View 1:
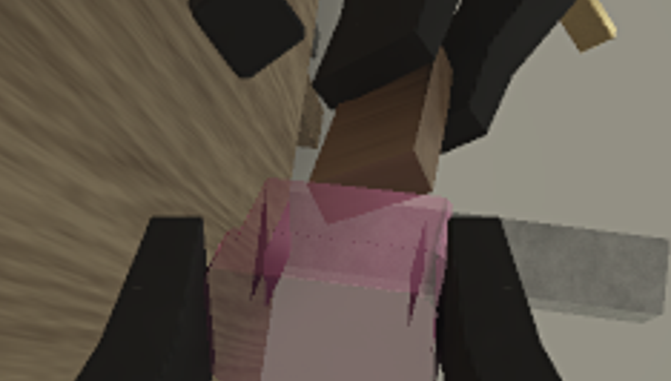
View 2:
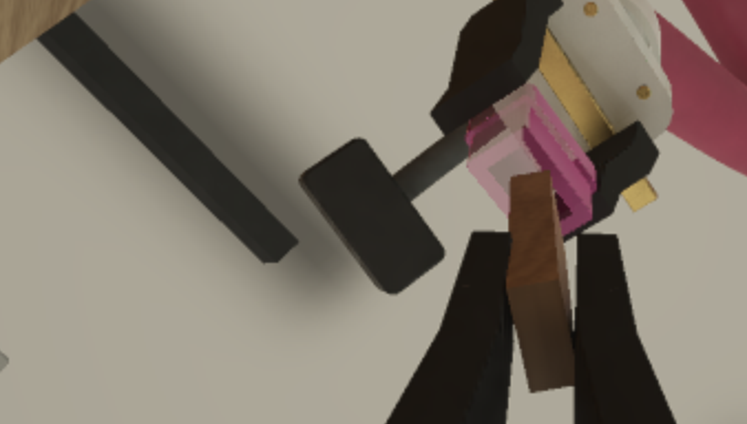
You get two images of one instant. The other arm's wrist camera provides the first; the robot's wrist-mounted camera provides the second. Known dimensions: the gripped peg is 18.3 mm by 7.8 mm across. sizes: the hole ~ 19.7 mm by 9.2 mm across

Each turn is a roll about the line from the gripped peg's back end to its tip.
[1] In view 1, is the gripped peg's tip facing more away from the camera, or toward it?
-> Toward
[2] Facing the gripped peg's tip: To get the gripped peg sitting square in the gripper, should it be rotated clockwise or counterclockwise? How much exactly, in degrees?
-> 11° counterclockwise
